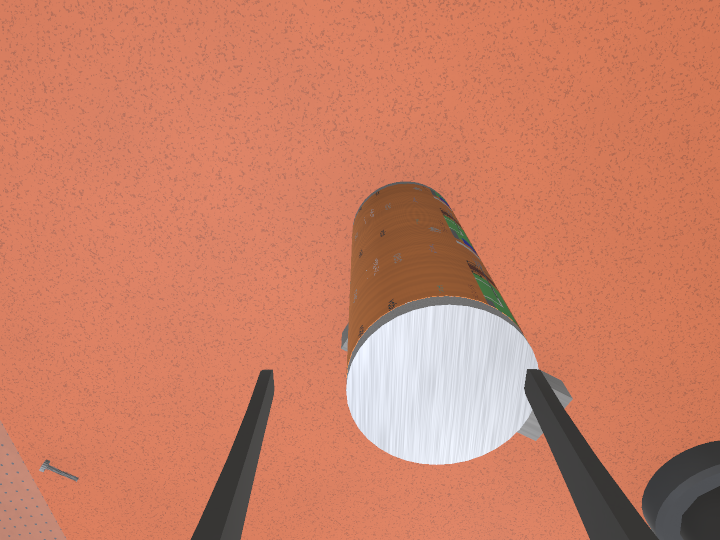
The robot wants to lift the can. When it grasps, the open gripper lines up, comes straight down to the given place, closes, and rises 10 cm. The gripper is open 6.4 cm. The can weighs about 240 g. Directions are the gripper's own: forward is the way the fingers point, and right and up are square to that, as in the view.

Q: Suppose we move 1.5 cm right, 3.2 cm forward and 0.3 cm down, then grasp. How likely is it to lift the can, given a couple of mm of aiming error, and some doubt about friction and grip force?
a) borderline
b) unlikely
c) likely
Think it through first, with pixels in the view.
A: Open fingertips: (338, 327) and (542, 327)
Their height above the table: 11.0 cm
Way in: clear.
The fingers overlap it by 2.4 cm from their tips.
Width at the pads: 5.2 cm
Once gripped, the pads press on it about 5° from head-on.
Weight: about 240 g
Center of mass: (417, 287), 0.7 cm horizontally from the middle of where it's gripped
The pads can hold that.
Answer: c

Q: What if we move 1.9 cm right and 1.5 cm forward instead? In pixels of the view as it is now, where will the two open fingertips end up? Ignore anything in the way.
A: (349, 346) and (576, 346)

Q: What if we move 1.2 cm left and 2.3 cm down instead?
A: (237, 449) and (472, 449)

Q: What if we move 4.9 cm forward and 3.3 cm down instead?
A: (300, 374) and (474, 373)

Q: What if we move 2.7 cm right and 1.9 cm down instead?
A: (380, 436) and (618, 436)

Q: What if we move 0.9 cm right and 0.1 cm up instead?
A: (307, 375) and (559, 375)

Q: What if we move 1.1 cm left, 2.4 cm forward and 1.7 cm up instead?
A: (242, 278) and (467, 278)

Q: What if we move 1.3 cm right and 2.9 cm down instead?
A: (327, 467) and (558, 467)

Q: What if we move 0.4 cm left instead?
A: (258, 379) and (510, 378)
